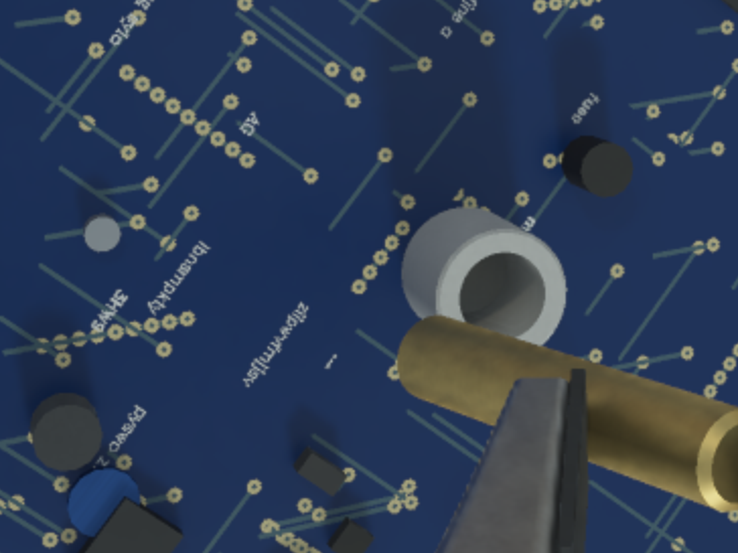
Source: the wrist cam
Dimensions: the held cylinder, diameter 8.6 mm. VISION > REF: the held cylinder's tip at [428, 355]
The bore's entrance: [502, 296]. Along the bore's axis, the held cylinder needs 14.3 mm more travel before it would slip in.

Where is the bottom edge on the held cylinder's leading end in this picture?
[428, 388]
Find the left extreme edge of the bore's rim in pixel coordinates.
[459, 299]
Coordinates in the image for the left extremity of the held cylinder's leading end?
[399, 360]
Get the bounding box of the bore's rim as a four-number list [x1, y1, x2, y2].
[459, 252, 545, 340]
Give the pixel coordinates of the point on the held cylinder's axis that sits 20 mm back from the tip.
[544, 395]
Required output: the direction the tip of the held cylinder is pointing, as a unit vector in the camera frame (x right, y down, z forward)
[-0.64, -0.05, 0.77]
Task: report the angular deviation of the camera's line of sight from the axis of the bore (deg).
20
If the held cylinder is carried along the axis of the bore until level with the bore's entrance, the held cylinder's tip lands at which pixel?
[396, 326]
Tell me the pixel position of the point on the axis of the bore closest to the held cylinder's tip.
[540, 322]
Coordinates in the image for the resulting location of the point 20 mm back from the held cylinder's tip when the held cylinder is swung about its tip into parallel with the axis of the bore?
[480, 402]
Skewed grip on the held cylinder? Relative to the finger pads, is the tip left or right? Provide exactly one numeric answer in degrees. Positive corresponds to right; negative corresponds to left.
-40
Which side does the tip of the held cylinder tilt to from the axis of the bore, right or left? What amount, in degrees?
19 degrees left
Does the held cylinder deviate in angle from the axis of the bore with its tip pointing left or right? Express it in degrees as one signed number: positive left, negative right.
+19
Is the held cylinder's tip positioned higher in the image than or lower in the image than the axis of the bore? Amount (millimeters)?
2.5 mm lower
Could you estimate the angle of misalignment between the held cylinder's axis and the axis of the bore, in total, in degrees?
19
